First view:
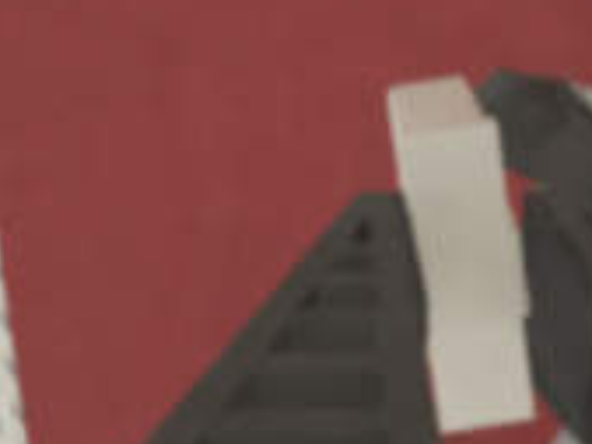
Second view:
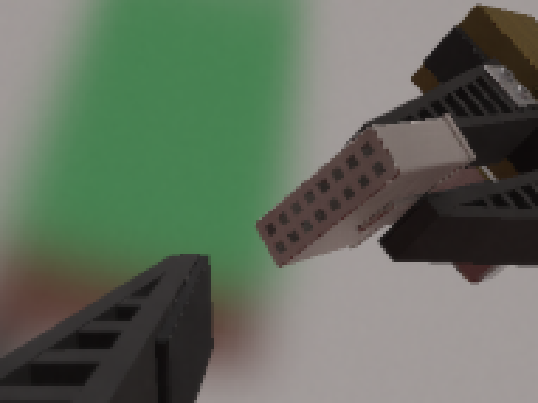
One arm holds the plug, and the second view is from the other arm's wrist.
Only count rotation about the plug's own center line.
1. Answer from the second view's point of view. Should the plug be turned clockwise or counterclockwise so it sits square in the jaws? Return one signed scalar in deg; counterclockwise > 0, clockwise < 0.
8.6
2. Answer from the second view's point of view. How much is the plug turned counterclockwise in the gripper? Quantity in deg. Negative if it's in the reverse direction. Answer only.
-8.6
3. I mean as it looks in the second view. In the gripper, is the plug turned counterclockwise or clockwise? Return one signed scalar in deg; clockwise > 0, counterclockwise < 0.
8.6
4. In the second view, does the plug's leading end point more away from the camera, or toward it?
toward
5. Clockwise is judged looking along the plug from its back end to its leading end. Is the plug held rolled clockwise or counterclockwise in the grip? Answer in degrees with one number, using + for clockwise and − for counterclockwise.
-8.6
